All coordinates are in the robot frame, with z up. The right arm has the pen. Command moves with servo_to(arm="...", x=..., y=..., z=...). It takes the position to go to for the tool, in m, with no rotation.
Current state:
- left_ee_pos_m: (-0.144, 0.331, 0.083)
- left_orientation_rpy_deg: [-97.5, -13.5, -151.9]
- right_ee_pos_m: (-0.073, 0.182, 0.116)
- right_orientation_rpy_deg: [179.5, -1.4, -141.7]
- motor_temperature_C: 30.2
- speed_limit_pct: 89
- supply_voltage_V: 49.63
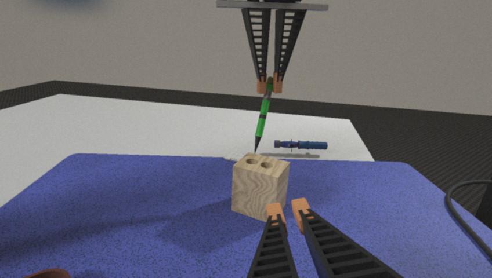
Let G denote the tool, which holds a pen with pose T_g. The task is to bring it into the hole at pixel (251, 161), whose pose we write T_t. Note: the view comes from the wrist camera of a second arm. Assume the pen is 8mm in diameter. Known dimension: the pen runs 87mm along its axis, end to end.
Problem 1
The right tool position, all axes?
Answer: (-0.073, 0.182, 0.116)
